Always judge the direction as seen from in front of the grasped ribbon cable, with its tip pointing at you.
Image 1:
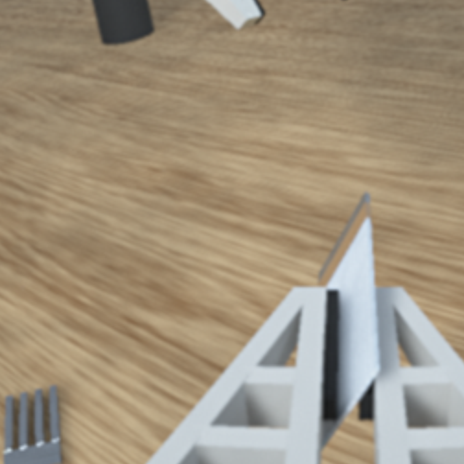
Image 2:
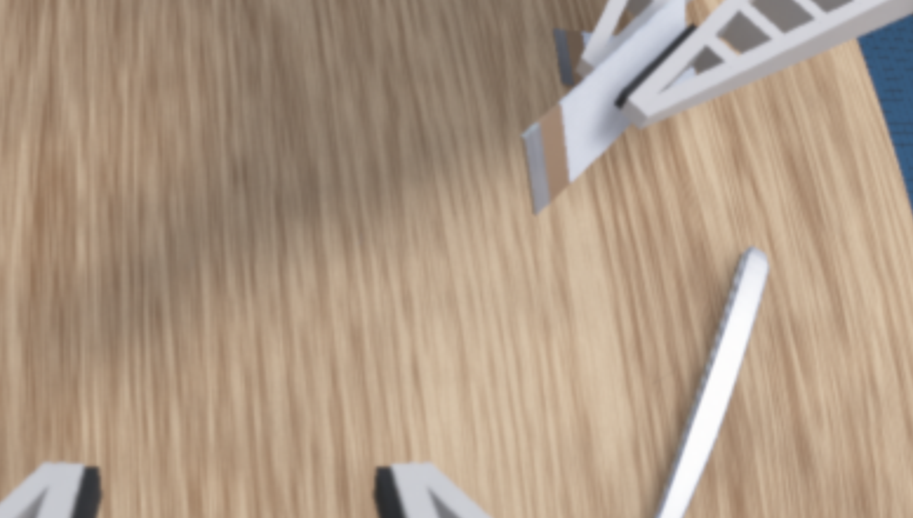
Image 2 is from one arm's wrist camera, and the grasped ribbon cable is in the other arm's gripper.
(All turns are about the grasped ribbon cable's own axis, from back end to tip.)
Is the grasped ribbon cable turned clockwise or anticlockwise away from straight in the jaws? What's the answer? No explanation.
anticlockwise
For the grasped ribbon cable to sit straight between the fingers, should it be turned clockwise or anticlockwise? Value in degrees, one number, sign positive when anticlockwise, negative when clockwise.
-26.5
